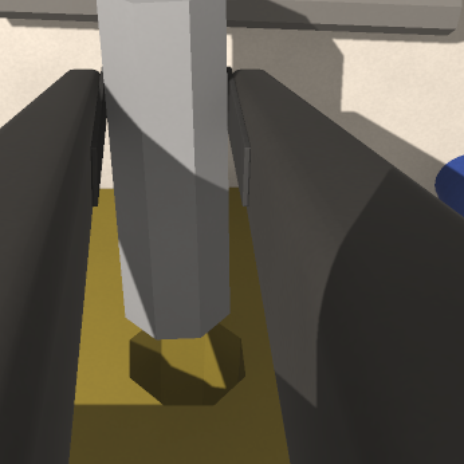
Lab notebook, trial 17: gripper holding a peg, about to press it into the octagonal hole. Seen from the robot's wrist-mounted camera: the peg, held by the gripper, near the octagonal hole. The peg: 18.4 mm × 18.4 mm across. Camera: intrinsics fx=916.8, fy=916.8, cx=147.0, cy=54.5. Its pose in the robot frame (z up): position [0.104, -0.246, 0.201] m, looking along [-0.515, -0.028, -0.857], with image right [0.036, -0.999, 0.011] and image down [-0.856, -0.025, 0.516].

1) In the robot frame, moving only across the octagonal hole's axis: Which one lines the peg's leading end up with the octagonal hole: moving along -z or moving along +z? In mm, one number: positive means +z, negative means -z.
+1

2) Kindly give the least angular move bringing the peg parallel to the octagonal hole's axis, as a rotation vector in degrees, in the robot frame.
[0, -1, -3]

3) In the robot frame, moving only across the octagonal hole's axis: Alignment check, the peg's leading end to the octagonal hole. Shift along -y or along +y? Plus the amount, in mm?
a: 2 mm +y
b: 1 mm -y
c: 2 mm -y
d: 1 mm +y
c

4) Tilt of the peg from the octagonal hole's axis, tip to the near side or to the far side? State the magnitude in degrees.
near side, 1 degree

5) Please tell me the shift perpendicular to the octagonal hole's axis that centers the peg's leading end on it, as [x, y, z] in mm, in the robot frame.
[0.1, -1.9, 1.3]

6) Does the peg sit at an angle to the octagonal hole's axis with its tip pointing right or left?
right

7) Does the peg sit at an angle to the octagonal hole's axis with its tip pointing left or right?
right

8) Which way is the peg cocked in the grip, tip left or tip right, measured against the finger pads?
right

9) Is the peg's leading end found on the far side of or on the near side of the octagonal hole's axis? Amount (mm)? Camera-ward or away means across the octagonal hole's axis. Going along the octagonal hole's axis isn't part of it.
far side, 1 mm

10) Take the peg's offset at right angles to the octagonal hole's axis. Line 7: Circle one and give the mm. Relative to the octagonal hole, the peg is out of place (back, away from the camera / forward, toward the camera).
Back, away from the camera, 1 mm
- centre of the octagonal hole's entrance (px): [186, 357]
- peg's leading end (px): [177, 299]
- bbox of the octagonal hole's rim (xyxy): [129, 314, 244, 405]
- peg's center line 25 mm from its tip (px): [171, 189]
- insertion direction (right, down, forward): [0.00, 0.86, 0.52]
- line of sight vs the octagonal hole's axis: 41 degrees
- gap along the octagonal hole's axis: 14 mm
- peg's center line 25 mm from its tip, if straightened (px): [178, 191]
